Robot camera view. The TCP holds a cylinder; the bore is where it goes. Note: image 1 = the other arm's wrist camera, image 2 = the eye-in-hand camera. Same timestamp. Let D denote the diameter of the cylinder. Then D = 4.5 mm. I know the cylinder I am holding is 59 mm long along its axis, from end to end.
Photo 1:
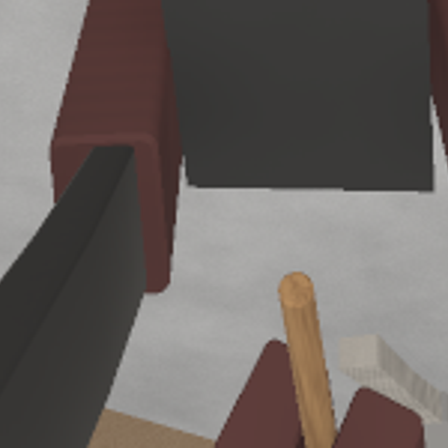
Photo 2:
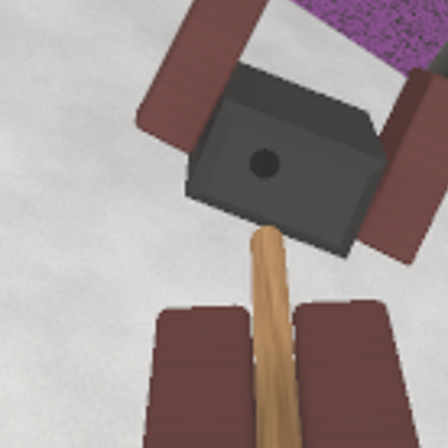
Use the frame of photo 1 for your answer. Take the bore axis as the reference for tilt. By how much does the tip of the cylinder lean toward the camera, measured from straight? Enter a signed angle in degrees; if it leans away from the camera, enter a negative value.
4.5°
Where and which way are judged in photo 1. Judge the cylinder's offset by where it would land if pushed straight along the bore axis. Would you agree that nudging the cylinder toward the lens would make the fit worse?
No
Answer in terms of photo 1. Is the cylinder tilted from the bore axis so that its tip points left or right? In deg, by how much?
Left, 2.4 degrees
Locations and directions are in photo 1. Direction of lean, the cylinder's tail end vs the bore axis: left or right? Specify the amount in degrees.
Right, 2.4 degrees
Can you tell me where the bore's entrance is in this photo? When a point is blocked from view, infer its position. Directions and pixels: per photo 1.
(276, 153)
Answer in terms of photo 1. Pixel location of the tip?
(295, 287)
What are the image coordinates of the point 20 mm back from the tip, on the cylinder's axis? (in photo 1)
(311, 382)
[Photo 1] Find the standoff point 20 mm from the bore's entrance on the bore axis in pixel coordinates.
(288, 276)
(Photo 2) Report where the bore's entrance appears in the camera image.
(264, 163)
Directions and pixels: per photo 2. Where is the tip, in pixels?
(267, 240)
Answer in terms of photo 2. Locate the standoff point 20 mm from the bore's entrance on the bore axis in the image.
(269, 212)
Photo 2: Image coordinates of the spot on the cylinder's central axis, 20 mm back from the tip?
(272, 321)
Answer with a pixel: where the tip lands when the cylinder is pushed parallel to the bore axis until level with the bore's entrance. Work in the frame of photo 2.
(261, 177)
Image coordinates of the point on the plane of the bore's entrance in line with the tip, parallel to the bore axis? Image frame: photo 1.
(280, 138)
